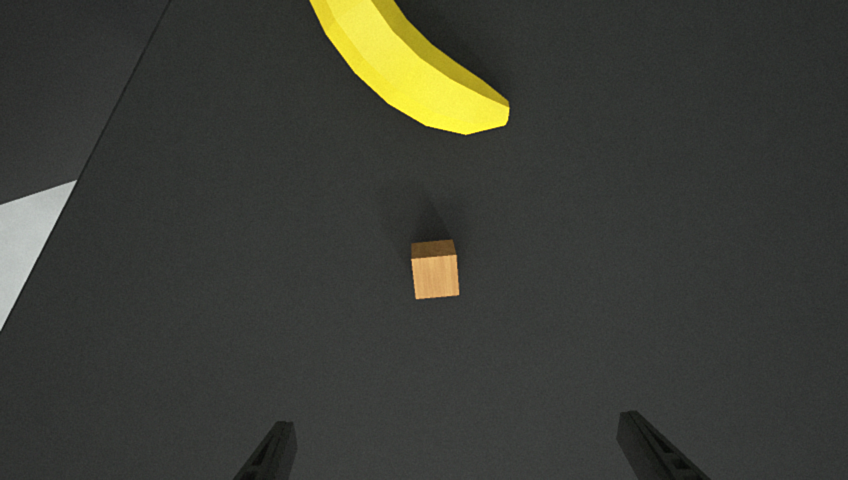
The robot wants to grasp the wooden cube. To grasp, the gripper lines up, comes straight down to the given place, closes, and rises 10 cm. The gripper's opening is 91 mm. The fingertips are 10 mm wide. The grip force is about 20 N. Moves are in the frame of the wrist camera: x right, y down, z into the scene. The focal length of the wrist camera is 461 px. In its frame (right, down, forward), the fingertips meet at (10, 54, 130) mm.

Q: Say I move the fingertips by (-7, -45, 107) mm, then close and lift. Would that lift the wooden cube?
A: Yes.

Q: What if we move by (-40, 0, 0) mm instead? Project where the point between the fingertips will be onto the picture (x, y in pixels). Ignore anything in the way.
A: (315, 429)

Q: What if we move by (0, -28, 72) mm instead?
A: (445, 299)

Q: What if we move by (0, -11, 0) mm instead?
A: (457, 390)
